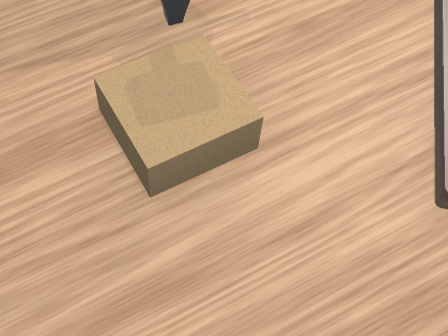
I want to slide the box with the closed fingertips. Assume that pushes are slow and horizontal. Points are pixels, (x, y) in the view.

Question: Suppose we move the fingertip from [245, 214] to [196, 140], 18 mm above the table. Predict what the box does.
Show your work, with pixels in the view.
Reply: In the view, it goes mostly up.
The center of mass is at [176, 113].
The push's line passes through the center of mass.
Pushing up, through the center of mass, slides it with almost no turn.
Answer: It slides along with almost no turn.
